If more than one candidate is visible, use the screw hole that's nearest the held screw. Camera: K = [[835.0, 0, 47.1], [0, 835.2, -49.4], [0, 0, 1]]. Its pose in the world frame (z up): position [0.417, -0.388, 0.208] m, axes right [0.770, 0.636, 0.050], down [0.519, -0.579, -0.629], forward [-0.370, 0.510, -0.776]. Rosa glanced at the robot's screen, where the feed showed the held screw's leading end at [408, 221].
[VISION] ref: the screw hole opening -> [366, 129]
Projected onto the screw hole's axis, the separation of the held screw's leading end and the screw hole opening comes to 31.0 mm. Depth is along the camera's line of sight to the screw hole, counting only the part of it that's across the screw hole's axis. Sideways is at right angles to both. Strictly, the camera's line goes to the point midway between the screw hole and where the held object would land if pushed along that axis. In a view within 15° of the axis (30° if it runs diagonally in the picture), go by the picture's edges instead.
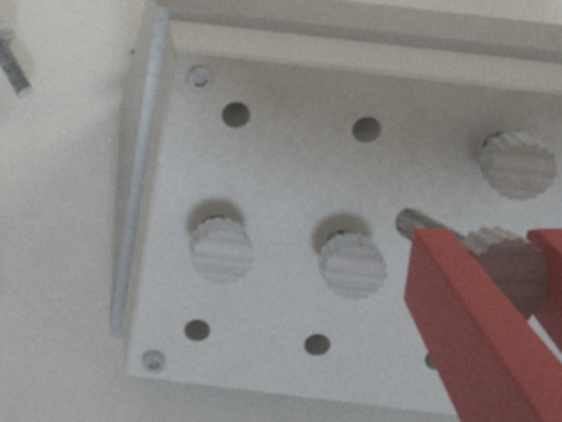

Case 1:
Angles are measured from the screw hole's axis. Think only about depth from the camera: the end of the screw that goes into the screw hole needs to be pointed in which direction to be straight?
Toward the camera
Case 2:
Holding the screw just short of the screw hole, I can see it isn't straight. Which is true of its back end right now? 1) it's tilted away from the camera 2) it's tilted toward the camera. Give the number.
2
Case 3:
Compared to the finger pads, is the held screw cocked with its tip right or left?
left
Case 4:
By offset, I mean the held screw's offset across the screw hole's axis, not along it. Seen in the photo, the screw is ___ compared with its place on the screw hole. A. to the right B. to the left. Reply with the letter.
B
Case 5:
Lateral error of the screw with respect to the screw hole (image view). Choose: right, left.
Left
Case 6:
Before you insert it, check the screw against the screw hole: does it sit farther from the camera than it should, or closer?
Closer
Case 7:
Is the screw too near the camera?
Yes
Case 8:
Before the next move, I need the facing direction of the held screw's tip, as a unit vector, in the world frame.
[-0.50, 0.42, -0.75]
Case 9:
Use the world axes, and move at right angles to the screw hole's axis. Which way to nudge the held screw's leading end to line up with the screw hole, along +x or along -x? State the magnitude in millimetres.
+x, 2.7 mm
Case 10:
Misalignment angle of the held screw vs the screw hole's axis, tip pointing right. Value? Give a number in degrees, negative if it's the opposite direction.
-18
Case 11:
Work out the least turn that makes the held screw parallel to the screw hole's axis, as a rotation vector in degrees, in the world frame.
[16, 3, -9]
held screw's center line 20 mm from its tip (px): [495, 273]
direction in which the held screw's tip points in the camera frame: [-0.16, -0.03, 0.99]
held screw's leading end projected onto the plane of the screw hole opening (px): [350, 127]
